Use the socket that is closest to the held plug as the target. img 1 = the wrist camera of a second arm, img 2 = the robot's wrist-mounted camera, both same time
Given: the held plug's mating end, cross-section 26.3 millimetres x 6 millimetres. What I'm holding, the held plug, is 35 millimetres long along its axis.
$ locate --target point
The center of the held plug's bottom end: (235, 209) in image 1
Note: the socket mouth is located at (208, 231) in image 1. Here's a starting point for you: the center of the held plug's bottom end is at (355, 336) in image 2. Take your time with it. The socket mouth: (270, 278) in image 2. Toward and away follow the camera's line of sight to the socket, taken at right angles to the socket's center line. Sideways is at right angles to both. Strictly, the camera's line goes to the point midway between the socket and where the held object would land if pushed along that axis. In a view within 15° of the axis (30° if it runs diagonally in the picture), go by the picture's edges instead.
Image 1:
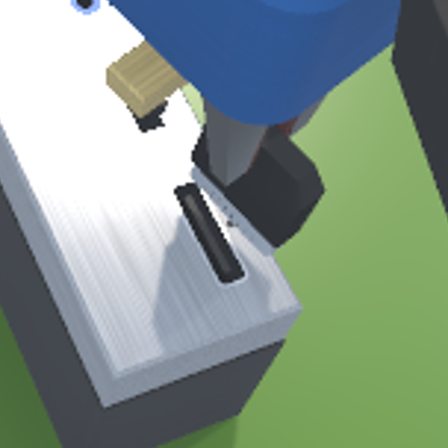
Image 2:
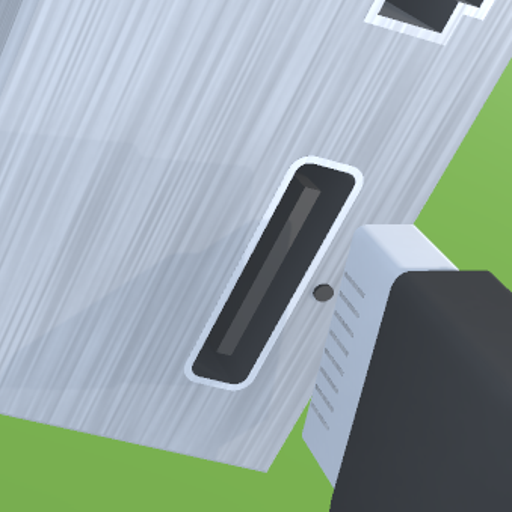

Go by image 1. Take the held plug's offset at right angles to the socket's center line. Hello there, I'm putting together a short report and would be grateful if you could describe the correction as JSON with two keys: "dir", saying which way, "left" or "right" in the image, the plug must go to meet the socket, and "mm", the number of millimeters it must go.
{"dir": "left", "mm": 4}

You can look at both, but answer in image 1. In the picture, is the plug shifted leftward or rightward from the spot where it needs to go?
It's shifted rightward.

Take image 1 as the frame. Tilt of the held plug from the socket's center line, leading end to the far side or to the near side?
far side

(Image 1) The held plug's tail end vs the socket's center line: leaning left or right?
right

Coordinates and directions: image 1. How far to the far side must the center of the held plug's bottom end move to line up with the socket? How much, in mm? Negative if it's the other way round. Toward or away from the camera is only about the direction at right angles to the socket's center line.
-4

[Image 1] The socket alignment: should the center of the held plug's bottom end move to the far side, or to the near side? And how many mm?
near side, 4 mm

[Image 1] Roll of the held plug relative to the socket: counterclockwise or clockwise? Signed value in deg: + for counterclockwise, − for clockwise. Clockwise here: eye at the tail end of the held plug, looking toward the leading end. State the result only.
17

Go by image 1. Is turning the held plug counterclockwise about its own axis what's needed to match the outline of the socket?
no
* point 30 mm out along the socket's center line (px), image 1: (234, 170)
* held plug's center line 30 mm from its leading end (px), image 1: (266, 150)
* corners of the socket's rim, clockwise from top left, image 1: (170, 188), (194, 180), (247, 276), (221, 286)
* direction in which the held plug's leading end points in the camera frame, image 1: [-0.07, 0.52, 0.85]
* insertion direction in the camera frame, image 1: [-0.06, 0.55, 0.83]
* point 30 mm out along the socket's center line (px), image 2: (445, 499)
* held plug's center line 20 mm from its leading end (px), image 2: (480, 499)
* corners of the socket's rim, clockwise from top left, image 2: (301, 160), (360, 175), (242, 386), (187, 373)
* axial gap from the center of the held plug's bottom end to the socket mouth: 8 mm
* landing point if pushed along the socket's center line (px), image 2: (316, 290)
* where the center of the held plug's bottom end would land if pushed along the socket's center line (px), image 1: (228, 224)
